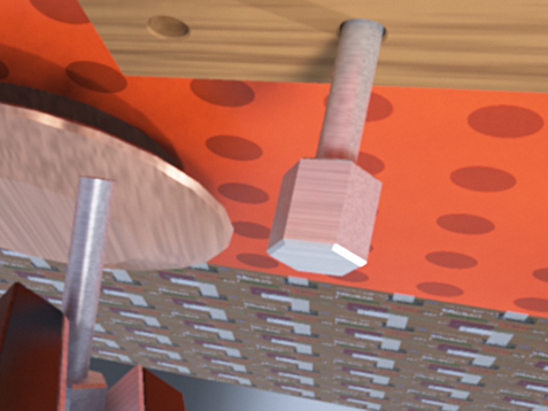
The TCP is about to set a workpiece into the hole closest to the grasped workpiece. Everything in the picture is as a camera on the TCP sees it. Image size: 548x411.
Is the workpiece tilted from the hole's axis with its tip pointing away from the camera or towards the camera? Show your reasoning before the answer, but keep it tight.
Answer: If it were straight, the workpiece would be seen about 70° from end-on
It's seen about 93° from end-on
Its back end leans 93 - 70 = 23° away from the camera, so its tip points towards the camera
Answer: Towards
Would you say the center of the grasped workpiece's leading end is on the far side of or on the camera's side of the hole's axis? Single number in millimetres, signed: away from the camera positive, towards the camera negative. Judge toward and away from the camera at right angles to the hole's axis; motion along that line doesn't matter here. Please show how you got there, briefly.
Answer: Tip at (97, 178), hole at (167, 28)
Gap along the axis ≈ 23.0 mm
Pushed straight in, it lands at (134, 32)
Its miss has a component of 12.5 px away from the camera
Scale that way ≈ 3.52 px/mm
Offset = 12.5 / 3.52 = 3.6 mm
Answer: 3.6
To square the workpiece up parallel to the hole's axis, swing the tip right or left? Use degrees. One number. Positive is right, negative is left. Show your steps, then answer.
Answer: Tip at (97, 178)
30 mm back along its center line: (69, 380)
If it were straight, that would be at (45, 381)
The difference has a component of 22.0 px right
At about 7.0 px/mm, that's 22.0 / 7.0 = 3.1 mm
Its back end leans asin(3.1 / 30) = 6° that way, so its tip points left
Answer: 6
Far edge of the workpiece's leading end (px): (96, 177)
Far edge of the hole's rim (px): (164, 38)
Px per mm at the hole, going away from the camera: 3.6
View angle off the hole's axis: 61°
